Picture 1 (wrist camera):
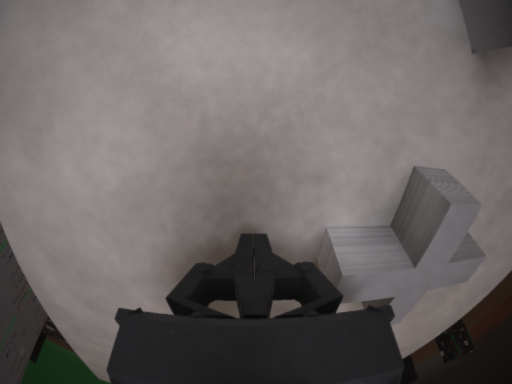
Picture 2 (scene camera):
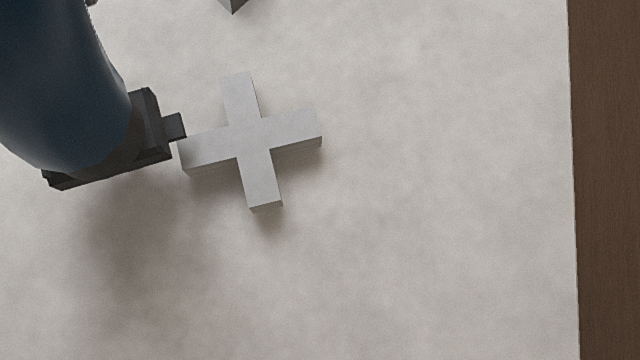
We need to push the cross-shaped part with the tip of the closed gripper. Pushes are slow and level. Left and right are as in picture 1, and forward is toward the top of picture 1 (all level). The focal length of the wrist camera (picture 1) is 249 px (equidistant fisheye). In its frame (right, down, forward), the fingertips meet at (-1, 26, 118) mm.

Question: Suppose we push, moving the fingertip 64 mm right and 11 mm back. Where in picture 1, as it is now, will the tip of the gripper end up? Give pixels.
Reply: (369, 255)

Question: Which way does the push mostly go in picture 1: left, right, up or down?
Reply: right

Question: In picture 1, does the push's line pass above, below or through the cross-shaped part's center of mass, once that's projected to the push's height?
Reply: Through it

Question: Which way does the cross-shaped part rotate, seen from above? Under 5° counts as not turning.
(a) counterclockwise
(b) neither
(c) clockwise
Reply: b
